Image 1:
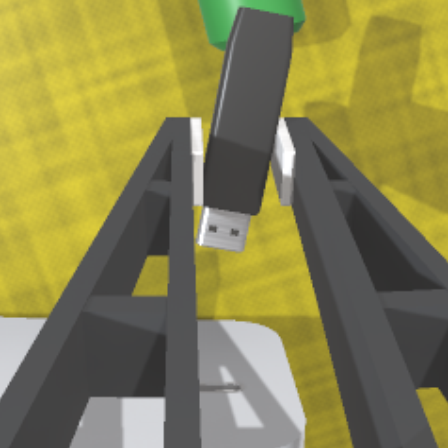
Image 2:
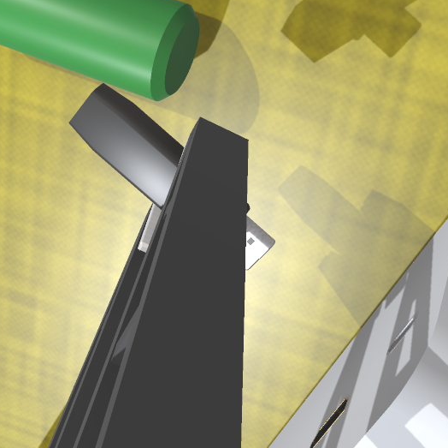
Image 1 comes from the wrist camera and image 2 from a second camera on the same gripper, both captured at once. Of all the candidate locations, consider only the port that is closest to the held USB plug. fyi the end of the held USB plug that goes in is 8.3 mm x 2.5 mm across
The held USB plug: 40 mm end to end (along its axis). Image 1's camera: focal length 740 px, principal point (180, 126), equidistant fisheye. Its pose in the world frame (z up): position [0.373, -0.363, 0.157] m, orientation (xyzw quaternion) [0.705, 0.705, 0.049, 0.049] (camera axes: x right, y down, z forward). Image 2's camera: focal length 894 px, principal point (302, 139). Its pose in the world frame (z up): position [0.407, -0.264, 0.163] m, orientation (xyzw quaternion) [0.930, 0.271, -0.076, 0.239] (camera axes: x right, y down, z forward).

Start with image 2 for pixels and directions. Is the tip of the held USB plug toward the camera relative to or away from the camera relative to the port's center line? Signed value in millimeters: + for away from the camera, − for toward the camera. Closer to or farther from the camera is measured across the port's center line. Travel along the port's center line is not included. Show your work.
Image 2: tip at (261, 256), port at (401, 334)
Image 1: tip at (219, 247), port at (216, 387)
Let g be the gap along the axis, d the offset away from image 2's camera, and s the offset downward in image 2
s ≈ 1.8 mm
In image 2 it looks 27.1 mm out along the axis: 0.98 g + 0.19 d = 27.1
In image 1 it looks 0.0 mm across the axis (right is positive): -0.64 d - 0.77 s = 0.0
Solving: g = 28.1 mm, d = -2.2 mm
=> -2.2

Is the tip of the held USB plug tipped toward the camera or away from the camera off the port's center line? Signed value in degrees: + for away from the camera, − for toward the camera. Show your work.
If it were straight, the held USB plug would be seen about 89° from end-on
It's seen about 82° from end-on
Its tail end leans 89 - 82 = 7° toward the camera, so its tip points away from the camera
=> +7

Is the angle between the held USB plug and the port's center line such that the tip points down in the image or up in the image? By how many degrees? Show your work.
Tip at (261, 256)
30 mm back along its center line: (129, 140)
If it were straight, that would be at (115, 162)
The difference has a component of 25.4 px up in the image
At about 5.89 px/mm, that's 25.4 / 5.89 = 4.3 mm
Its tail end leans asin(4.3 / 30) = 8° that way, so its tip points down in the image
=> Down, 8°
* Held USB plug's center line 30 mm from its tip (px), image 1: (255, 70)
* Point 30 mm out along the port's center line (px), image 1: (219, 231)
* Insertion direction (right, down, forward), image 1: [0.00, 0.99, 0.14]
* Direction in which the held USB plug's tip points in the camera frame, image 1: [-0.18, 0.97, 0.14]
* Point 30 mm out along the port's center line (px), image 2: (257, 241)
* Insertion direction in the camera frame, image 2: [0.84, 0.54, -0.01]
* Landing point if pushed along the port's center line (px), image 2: (398, 344)
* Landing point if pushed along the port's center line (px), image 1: (216, 395)

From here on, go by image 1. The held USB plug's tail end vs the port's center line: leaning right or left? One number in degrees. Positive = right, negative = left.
+11

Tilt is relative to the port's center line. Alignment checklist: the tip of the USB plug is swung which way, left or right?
left
